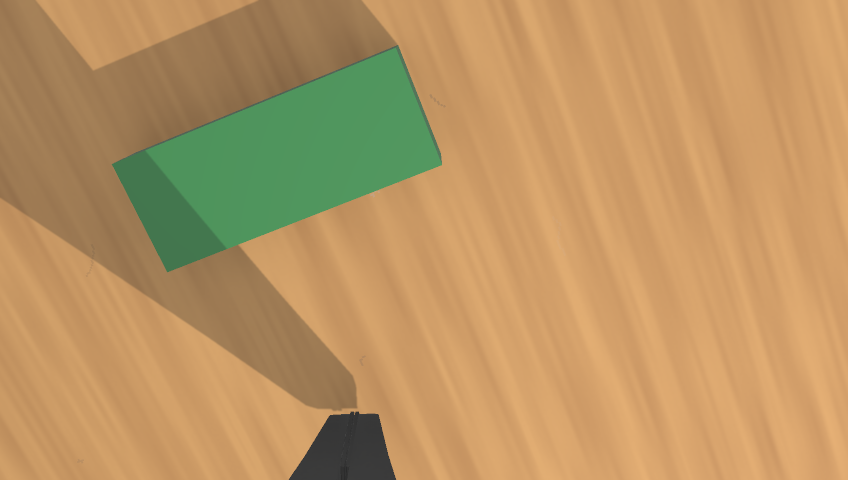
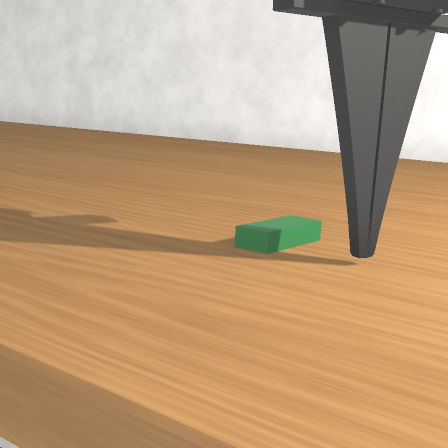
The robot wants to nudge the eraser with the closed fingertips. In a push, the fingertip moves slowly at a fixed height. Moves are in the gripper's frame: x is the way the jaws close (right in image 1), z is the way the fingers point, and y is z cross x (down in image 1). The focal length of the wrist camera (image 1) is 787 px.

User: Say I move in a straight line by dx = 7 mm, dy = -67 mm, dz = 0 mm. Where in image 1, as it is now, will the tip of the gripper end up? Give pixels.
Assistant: [379, 64]

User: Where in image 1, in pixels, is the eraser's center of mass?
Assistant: [282, 158]

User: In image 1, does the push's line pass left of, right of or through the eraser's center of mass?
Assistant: Right of it

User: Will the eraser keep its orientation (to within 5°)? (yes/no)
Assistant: no
